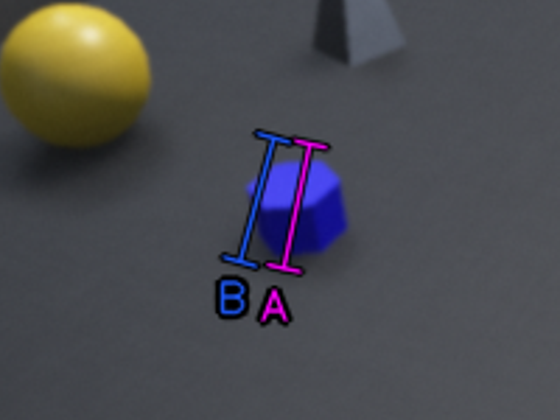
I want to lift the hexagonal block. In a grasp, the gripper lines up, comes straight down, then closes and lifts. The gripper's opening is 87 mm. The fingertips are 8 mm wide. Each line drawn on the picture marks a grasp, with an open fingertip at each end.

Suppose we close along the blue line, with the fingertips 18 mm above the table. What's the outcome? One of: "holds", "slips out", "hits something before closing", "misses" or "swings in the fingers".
slips out
